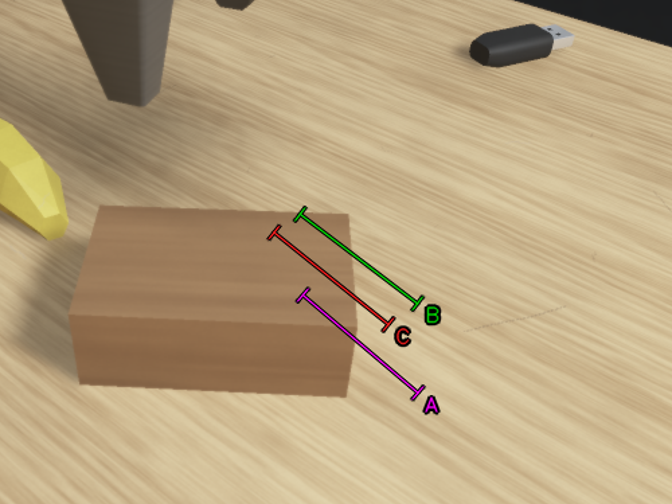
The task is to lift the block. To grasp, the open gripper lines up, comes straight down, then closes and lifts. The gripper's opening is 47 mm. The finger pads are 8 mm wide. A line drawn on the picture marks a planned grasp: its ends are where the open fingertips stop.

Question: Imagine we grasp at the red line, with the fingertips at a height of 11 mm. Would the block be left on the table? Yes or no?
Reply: Yes
